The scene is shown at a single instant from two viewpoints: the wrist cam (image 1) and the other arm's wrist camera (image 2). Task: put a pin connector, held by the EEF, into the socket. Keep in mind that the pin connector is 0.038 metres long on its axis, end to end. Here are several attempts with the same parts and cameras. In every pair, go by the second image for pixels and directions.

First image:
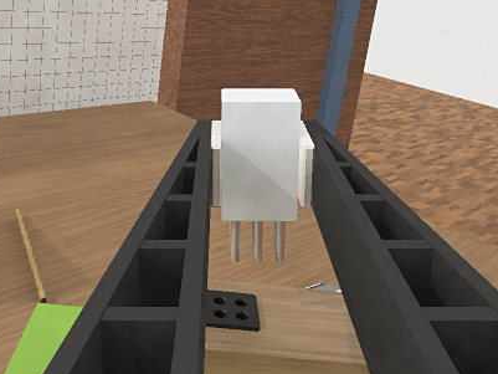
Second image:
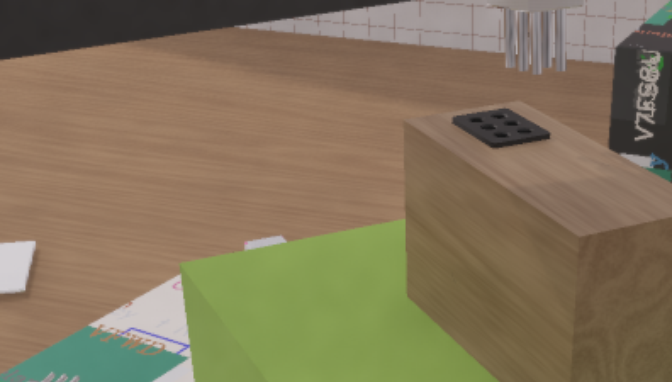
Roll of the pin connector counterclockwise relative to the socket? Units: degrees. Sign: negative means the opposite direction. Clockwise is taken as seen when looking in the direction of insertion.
-2
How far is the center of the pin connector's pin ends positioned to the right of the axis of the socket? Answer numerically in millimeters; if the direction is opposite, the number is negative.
6.4
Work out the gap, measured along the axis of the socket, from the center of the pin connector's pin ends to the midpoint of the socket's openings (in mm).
12.4

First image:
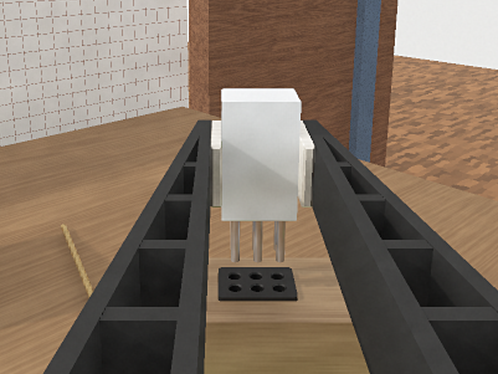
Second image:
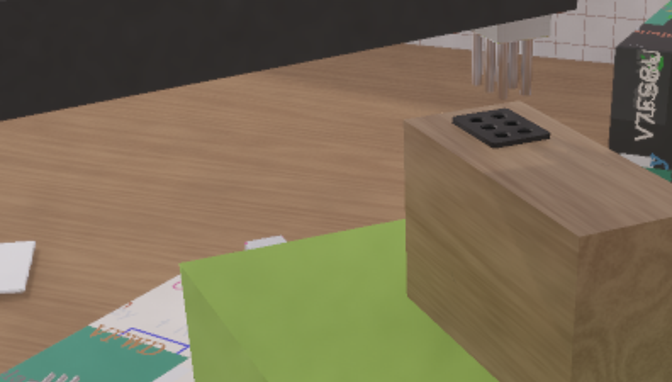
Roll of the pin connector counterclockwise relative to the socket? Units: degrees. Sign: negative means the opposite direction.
0
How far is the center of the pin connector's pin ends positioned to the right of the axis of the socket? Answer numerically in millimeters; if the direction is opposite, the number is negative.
0.0
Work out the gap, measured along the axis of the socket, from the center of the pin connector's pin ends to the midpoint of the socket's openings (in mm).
7.0

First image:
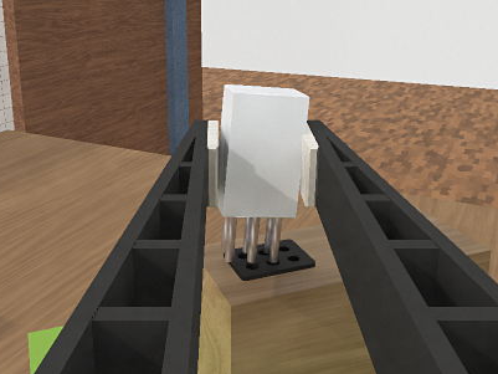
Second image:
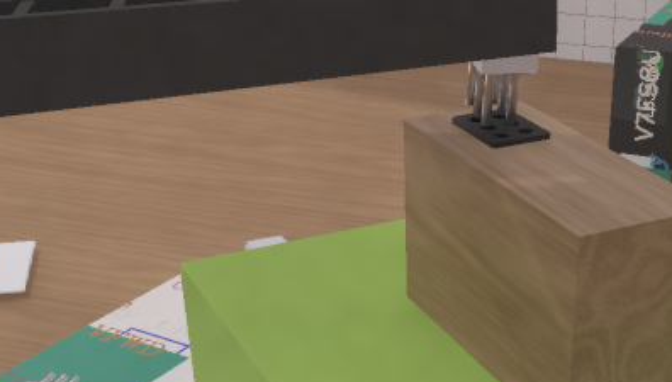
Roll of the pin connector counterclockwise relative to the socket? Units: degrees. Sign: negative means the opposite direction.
-10
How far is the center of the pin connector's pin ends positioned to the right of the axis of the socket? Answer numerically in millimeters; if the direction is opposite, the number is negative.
-2.1
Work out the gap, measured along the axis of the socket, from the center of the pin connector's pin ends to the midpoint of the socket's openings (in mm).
1.0

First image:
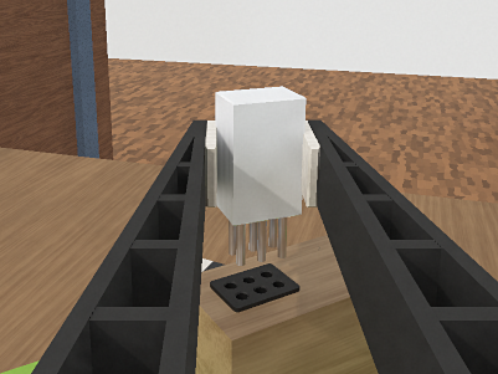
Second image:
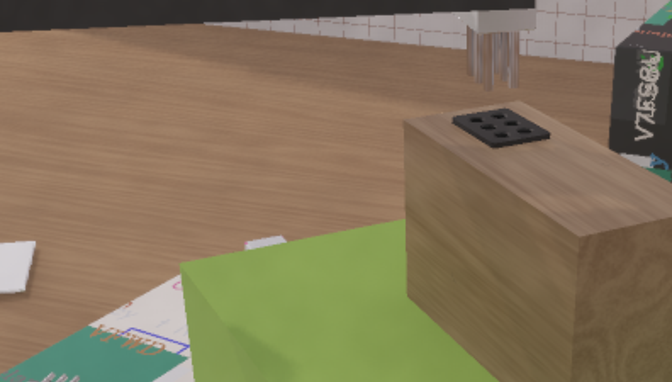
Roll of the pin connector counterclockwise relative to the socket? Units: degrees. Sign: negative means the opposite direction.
-10
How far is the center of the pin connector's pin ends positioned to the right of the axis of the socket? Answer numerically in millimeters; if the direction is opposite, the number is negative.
-1.7
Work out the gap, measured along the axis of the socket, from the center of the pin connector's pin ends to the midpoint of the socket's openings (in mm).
8.8

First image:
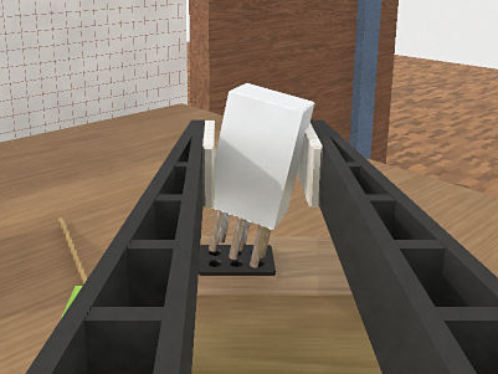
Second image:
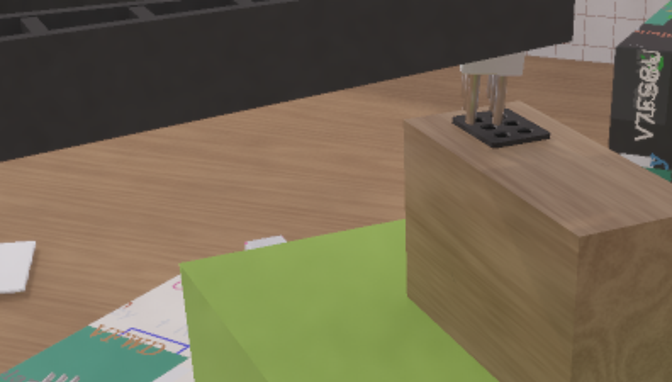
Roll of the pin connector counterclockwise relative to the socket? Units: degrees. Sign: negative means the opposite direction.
-21
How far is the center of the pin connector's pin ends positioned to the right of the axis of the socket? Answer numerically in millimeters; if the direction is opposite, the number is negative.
-3.8
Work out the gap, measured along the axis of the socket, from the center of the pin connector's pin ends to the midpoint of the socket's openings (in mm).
3.7

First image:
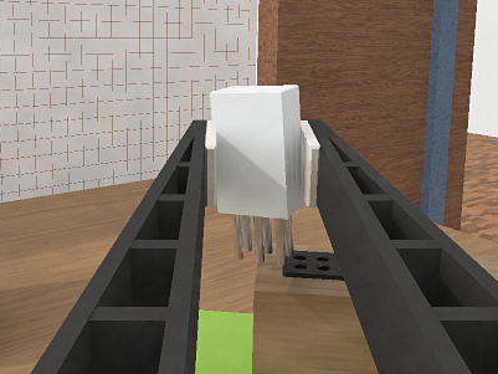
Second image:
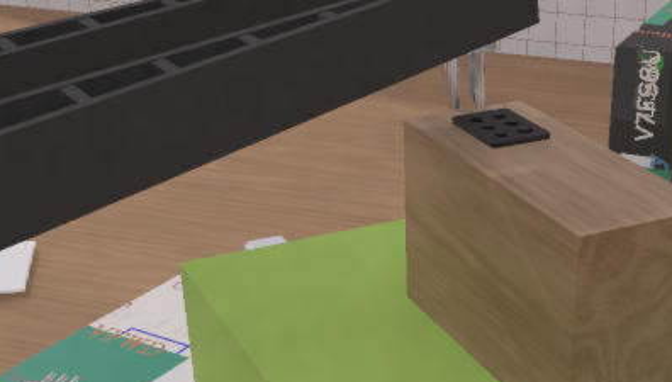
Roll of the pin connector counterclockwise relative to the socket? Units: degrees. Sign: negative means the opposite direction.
-19
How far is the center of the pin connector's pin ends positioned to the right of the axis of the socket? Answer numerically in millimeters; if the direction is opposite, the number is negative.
-7.3
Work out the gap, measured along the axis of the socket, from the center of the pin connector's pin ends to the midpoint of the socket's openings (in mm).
1.2
